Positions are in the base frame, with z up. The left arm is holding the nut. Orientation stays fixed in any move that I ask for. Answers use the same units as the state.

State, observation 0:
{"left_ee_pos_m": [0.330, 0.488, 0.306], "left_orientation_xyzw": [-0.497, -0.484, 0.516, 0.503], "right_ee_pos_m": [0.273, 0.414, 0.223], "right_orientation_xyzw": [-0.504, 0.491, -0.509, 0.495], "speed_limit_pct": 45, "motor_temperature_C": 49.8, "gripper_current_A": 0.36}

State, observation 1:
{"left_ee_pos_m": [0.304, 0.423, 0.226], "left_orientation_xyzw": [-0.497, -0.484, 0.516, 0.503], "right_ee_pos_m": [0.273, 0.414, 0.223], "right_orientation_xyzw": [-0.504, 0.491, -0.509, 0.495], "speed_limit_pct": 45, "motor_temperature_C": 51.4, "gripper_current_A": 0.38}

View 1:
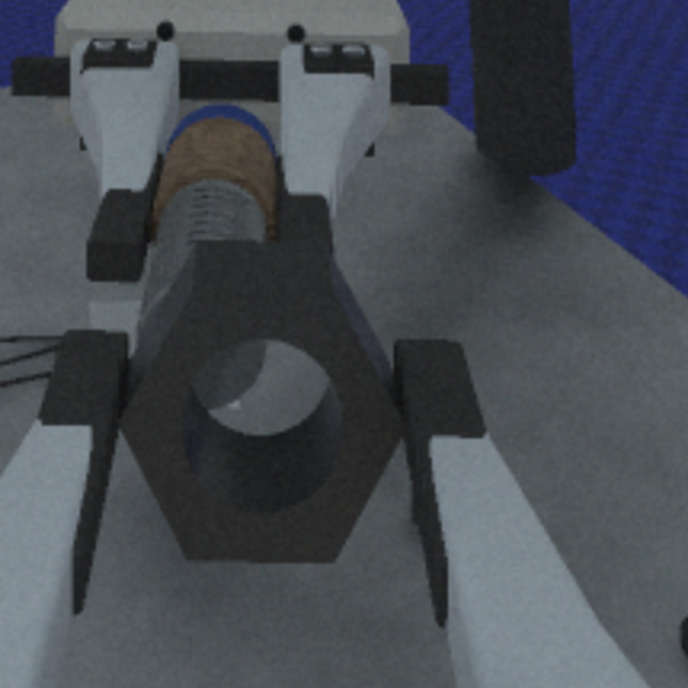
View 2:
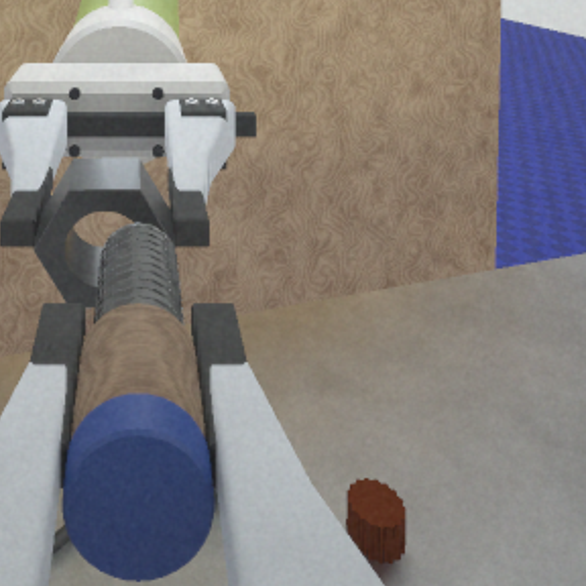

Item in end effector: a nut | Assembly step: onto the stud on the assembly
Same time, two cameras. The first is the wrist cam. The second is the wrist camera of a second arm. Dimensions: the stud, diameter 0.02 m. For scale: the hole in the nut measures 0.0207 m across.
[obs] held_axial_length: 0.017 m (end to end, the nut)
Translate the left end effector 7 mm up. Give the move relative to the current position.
[0.000, 0.000, 0.007]
